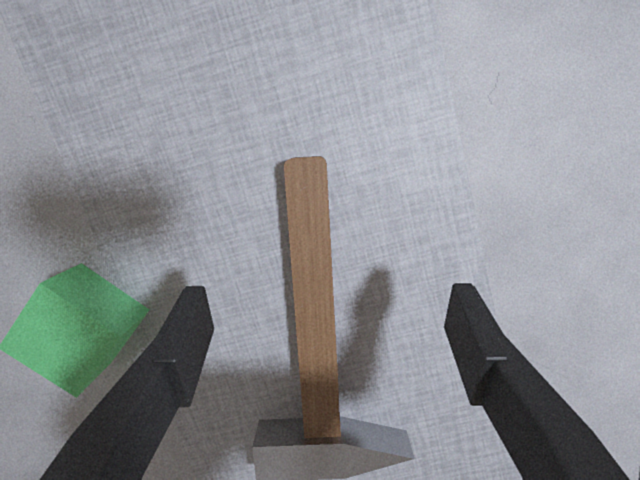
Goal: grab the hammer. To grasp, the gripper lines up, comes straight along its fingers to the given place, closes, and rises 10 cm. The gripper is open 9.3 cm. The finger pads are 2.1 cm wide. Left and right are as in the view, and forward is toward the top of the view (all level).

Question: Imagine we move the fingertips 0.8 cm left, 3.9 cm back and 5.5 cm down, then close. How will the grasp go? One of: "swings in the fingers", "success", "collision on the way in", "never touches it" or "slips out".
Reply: success

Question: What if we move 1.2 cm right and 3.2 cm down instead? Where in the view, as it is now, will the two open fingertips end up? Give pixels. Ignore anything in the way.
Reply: [255, 281] and [452, 279]

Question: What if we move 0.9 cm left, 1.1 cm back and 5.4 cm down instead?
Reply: [223, 287] and [398, 285]

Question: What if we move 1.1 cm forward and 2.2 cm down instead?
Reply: [223, 265] and [434, 263]
